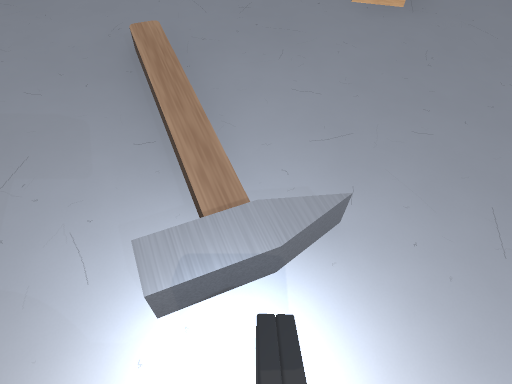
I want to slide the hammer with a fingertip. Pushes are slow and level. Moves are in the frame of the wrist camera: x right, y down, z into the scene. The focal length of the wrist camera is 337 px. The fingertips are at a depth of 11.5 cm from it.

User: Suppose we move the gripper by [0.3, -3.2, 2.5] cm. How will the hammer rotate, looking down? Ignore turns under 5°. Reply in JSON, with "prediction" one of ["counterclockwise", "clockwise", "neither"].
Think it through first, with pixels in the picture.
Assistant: The push goes from [274, 329] to [278, 227].
In the picture, it goes mostly up.
The center of mass is at [225, 226]. Projected to the push's height, it's at [224, 217].
The push's line passes right of the center of mass.
Pushing up, right of the center of mass, turns it counterclockwise.
Answer: {"prediction": "counterclockwise"}

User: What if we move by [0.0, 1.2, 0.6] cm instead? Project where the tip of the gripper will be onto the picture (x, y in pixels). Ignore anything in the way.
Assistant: [273, 357]
